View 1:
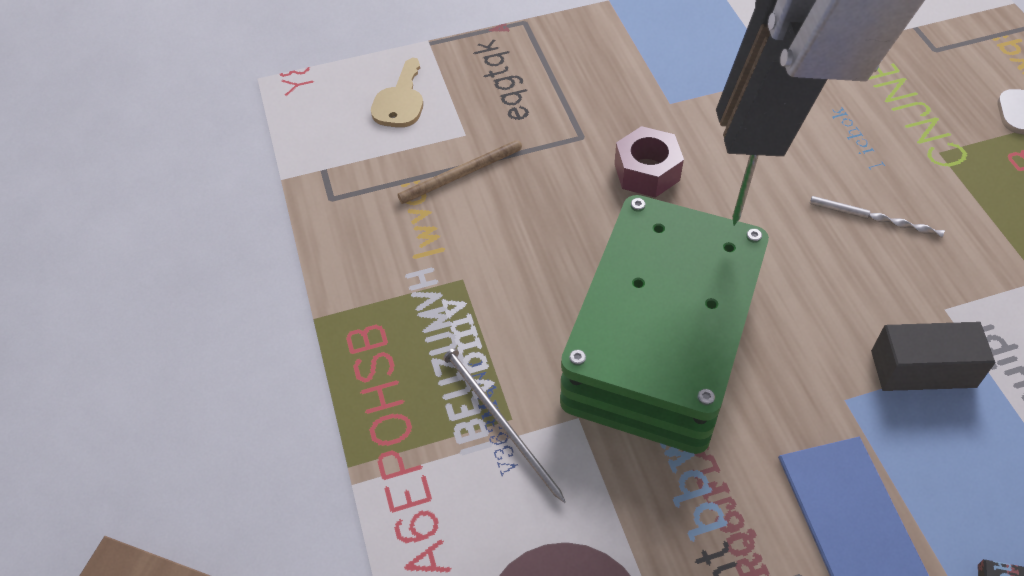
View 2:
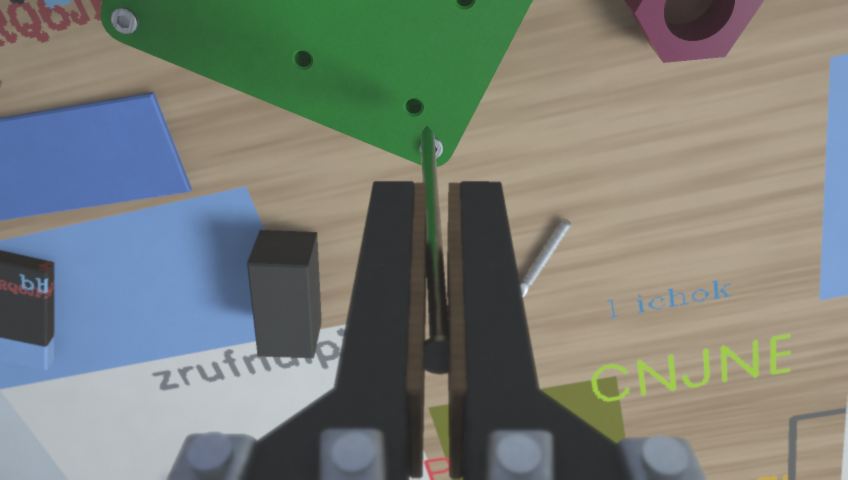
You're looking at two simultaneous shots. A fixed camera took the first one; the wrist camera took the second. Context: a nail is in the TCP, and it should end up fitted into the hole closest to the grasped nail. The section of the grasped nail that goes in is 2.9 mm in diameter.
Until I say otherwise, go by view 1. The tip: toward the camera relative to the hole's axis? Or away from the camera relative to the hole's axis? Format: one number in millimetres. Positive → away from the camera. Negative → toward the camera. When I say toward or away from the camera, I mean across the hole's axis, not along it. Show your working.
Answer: View 1: tip at [733, 225], hole at [729, 247]
View 2: tip at [426, 126], hole at [413, 107]
Let g be the gap along the axis, d the offset away from view 1's camera, and s the offset to the right in view 1
s ≈ -0.3 mm
In view 1 it looks 8.1 mm out along the axis: 0.63 g + 0.77 d = 8.1
In view 2 it looks 3.2 mm across the axis (right is positive): 0.95 d - 0.3 s = 3.2
Solving: g = 8.9 mm, d = 3.3 mm
So: 3.3

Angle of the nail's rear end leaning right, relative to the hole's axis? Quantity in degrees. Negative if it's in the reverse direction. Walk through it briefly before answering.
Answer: Tip at [733, 225]
30 mm back along its center line: [751, 166]
If it were straight, that would be at [748, 169]
The difference has a component of 1.9 px right
At about 3.02 px/mm, that's 1.9 / 3.02 = 0.6 mm
Its rear end leans asin(0.6 / 30) = 1° that way, so its tip points left
So: 1

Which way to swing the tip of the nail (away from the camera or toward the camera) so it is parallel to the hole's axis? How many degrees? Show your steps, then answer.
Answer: Tip at [733, 225]
30 mm back along its center line: [751, 166]
If it were straight, that would be at [748, 169]
The difference has a component of 3.4 px away from the camera
At about 2.16 px/mm, that's 3.4 / 2.16 = 1.6 mm
Its rear end leans asin(1.6 / 30) = 3° that way, so its tip points toward the camera
So: Away, 3°

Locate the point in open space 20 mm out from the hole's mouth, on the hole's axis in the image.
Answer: [738, 212]

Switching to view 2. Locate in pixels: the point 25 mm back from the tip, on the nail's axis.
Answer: [430, 184]

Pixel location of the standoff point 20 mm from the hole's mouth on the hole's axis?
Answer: [410, 144]

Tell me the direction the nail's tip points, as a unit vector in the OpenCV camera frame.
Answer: [-0.02, -0.57, 0.82]

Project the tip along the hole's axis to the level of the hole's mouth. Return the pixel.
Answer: [427, 110]

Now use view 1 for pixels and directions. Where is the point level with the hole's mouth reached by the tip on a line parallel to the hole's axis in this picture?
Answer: [730, 240]

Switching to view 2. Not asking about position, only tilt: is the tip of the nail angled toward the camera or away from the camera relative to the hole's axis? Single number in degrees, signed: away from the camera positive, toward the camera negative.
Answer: -2

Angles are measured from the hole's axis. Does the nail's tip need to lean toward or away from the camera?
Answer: It needs to lean away from the camera.

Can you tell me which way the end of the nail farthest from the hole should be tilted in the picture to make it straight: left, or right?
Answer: Left

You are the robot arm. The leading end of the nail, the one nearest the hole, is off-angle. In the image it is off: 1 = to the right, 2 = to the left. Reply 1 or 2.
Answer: 2
